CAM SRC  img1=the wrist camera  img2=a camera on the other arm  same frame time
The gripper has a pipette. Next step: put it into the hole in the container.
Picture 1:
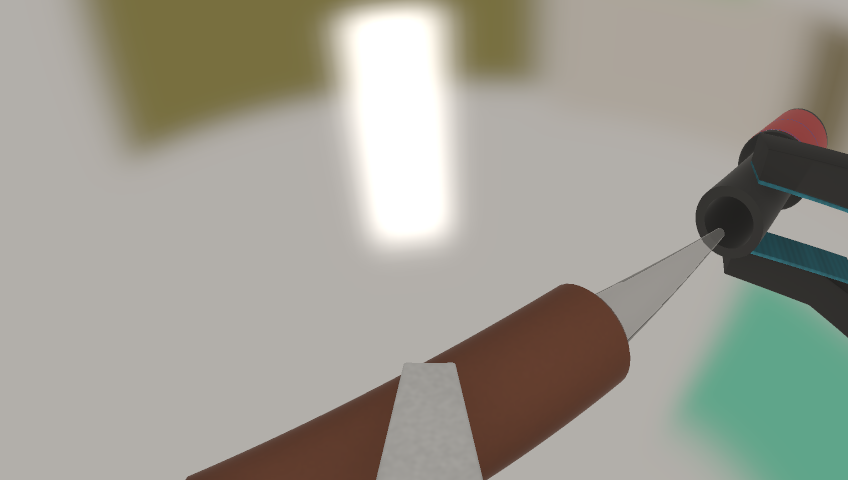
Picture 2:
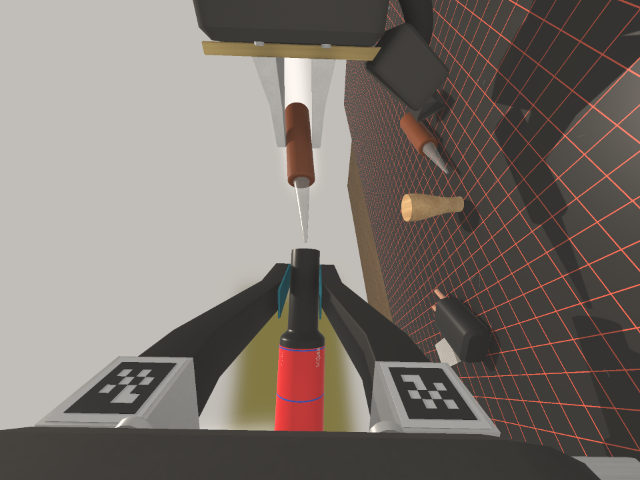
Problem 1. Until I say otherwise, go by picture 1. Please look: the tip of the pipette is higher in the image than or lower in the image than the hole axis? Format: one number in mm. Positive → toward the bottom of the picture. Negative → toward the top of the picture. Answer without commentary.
0.3
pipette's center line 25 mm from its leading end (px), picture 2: [303, 206]
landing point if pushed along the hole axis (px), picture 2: [305, 251]
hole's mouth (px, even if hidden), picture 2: [305, 251]
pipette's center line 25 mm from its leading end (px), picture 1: [657, 283]
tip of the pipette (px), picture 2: [305, 241]
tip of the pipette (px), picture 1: [720, 232]
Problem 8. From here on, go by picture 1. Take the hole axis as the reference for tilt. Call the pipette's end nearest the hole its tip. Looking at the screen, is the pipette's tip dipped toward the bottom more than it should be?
No
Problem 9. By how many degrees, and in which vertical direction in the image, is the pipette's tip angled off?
6.0° up
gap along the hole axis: 5.7 mm
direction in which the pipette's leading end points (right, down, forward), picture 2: [0.08, 0.94, -0.34]
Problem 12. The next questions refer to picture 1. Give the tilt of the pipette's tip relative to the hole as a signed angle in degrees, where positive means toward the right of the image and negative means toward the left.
+6.8°
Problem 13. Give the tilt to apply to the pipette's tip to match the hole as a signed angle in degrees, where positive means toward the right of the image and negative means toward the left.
-6.8°
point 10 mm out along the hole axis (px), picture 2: [306, 235]
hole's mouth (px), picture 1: [728, 222]
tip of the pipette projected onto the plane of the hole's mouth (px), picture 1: [728, 224]
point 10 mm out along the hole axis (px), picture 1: [714, 238]
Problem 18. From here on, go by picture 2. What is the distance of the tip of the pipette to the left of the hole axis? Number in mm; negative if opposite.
0.3
